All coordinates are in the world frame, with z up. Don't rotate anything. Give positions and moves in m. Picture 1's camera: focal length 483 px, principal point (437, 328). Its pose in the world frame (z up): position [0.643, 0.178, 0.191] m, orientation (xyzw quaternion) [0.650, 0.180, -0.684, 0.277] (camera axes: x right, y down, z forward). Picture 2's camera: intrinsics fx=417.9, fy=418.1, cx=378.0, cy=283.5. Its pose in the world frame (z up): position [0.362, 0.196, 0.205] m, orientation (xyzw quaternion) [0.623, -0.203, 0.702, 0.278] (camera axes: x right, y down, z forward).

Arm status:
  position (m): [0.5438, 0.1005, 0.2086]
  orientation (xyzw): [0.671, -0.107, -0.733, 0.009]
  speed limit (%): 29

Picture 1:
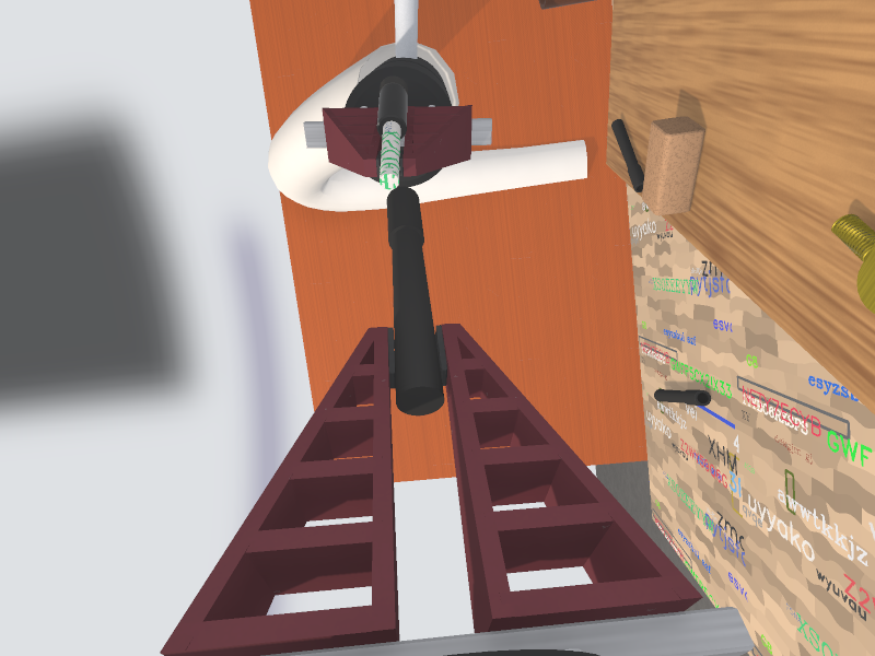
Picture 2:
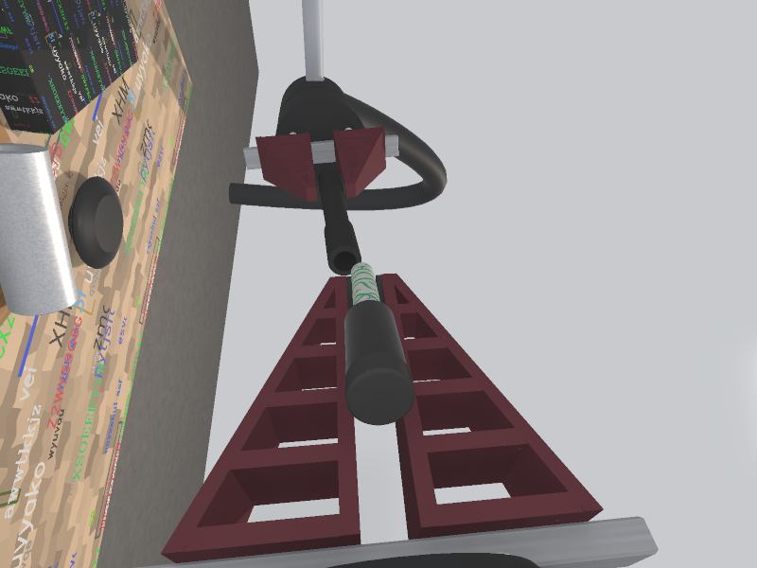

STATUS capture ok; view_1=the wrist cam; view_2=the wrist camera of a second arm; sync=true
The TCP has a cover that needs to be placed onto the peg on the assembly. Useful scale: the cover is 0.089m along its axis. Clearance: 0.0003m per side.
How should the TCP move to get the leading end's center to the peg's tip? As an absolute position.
[0.5332, 0.1043, 0.2137]
